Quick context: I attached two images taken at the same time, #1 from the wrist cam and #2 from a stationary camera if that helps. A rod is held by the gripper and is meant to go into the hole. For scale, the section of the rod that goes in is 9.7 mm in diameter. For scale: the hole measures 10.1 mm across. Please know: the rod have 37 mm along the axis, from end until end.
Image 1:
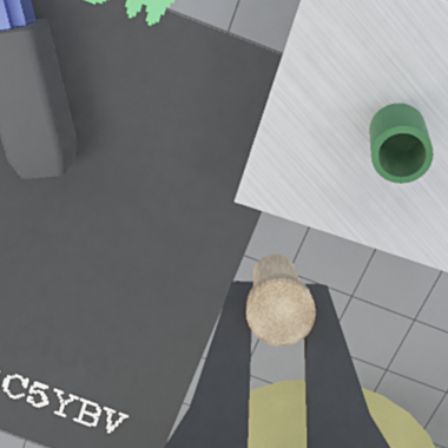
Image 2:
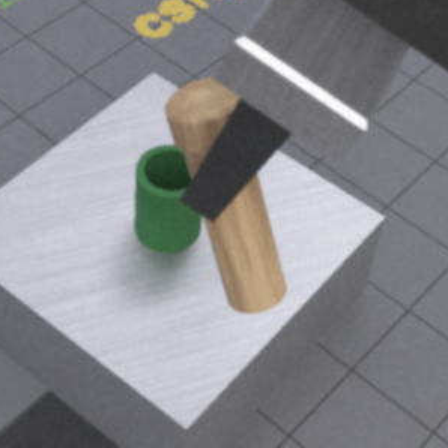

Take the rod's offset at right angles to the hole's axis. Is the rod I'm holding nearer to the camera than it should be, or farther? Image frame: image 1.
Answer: It's farther than it should be.
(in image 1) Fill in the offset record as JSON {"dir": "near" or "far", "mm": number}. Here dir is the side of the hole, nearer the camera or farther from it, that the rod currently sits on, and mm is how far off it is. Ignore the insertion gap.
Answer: {"dir": "far", "mm": 25.3}
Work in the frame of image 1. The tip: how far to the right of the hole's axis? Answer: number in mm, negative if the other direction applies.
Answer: -26.5
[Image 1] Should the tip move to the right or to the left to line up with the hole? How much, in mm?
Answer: right, 26.5 mm
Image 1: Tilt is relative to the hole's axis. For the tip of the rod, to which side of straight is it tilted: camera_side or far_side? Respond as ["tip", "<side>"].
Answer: ["tip", "far_side"]
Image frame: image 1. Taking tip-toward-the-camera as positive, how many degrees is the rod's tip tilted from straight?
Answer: -21 degrees
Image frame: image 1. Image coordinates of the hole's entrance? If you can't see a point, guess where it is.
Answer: (402, 155)
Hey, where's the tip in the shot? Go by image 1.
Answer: (274, 276)
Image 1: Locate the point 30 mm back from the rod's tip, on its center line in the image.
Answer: (279, 304)
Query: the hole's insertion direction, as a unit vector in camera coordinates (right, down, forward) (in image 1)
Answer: [0.12, -0.41, 0.90]
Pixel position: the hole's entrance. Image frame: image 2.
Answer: (171, 170)
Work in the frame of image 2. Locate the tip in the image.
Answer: (256, 292)
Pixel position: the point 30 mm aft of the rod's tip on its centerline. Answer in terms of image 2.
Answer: (214, 138)
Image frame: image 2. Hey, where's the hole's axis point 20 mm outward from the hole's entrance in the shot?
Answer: (175, 93)
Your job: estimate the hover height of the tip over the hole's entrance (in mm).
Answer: 9.6 mm
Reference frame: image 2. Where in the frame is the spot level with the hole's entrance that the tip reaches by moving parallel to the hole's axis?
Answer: (251, 327)
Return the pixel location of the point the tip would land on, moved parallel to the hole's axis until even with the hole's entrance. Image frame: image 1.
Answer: (278, 255)
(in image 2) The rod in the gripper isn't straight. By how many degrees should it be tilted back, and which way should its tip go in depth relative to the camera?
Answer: 13°, tip away from the camera
